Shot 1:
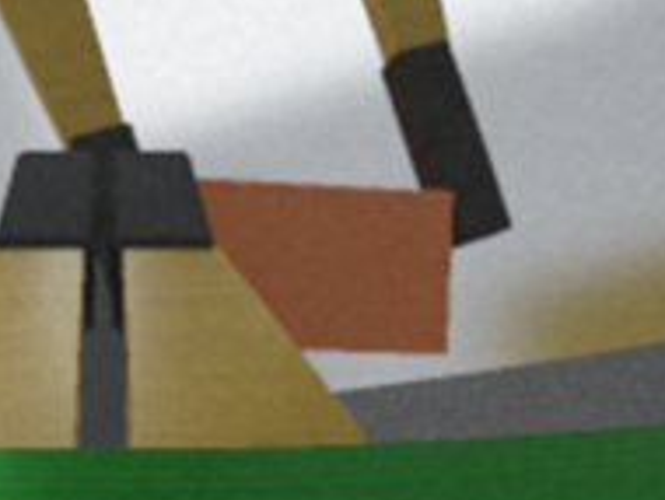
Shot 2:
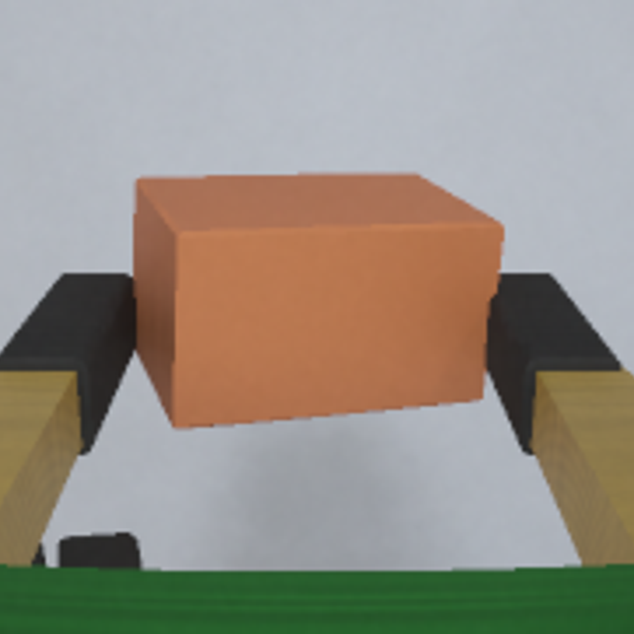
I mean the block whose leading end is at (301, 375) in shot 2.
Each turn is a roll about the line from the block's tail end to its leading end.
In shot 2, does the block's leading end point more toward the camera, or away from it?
Away

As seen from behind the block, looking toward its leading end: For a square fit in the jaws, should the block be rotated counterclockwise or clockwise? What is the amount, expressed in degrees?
19.1 deg clockwise
